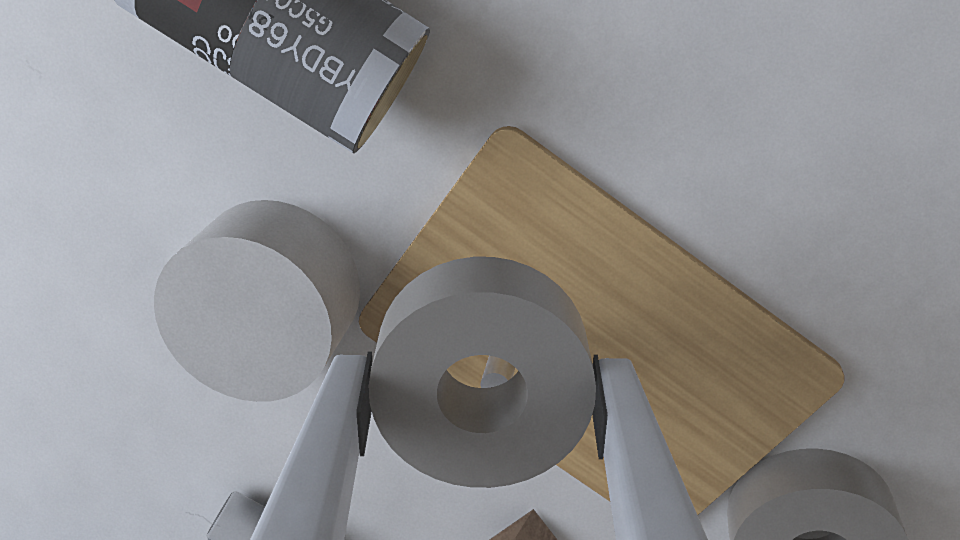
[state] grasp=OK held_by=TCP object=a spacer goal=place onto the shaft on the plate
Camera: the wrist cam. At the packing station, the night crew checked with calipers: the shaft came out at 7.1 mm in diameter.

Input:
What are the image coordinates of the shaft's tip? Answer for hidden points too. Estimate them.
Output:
(495, 385)

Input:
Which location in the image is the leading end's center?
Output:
(482, 351)

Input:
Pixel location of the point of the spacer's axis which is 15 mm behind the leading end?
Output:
(482, 388)

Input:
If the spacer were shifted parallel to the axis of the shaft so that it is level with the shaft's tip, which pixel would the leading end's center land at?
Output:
(493, 319)

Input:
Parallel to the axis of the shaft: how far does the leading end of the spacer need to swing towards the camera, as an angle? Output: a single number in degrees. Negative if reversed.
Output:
3.9

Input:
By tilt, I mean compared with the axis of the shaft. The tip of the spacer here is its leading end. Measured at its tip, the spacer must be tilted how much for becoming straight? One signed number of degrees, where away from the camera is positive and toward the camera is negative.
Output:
-3.9°

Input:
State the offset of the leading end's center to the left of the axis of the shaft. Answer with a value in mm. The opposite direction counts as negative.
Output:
4.9

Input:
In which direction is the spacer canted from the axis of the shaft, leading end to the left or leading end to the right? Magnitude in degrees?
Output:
left, 8.6 deg

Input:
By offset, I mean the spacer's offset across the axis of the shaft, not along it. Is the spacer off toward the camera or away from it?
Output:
toward

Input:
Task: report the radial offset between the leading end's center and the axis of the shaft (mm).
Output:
17.8 mm
